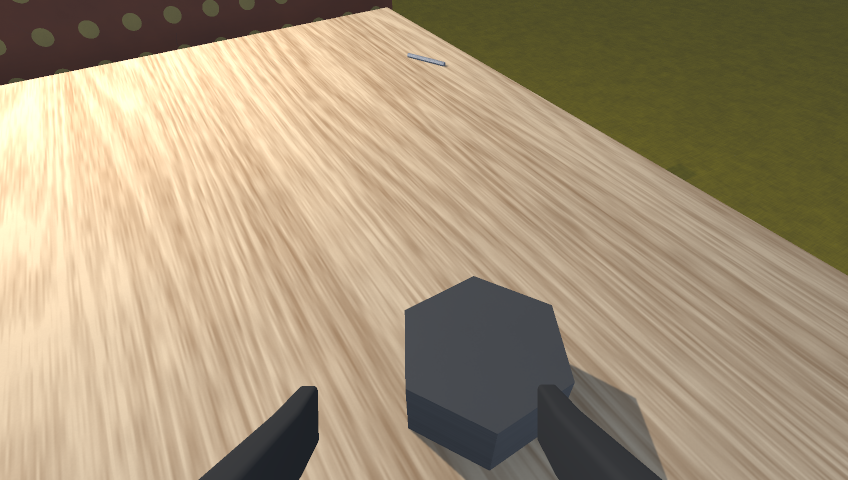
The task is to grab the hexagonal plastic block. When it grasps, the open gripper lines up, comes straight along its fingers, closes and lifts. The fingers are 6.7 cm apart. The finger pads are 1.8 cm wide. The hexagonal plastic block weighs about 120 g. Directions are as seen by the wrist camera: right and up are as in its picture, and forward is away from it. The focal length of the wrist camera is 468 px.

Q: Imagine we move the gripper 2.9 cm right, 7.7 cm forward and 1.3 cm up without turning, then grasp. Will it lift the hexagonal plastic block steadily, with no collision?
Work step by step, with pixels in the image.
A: Open fingertips: [417, 326] and [560, 325]
Their height above the table: 1.9 cm
Way in: a finger hits the hexagonal plastic block at [412, 369].
Answer: No.
